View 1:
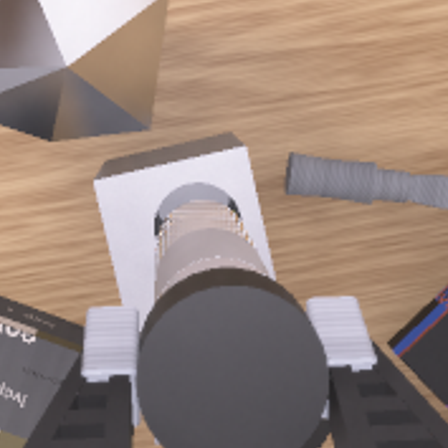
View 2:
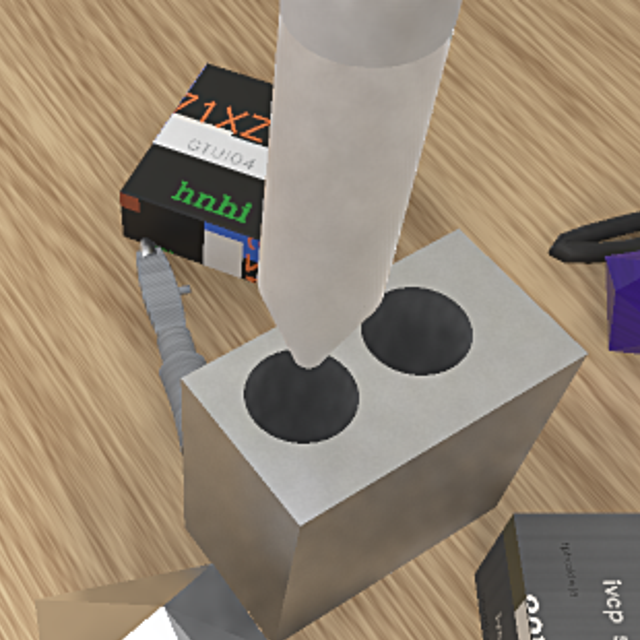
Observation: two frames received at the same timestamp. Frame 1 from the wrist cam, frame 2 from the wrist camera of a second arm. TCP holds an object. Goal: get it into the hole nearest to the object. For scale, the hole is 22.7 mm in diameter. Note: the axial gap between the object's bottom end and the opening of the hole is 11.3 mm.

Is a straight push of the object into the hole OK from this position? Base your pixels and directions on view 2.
Yes. It's lined up and straight, so push it straight in.
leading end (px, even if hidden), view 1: [199, 233]
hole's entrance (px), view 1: [198, 226]
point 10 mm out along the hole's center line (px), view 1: [199, 232]
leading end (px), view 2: [308, 356]
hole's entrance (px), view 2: [301, 395]
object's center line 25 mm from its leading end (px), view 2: [326, 252]
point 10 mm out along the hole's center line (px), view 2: [307, 361]
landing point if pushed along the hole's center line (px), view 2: [301, 395]
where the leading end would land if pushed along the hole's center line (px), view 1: [198, 226]
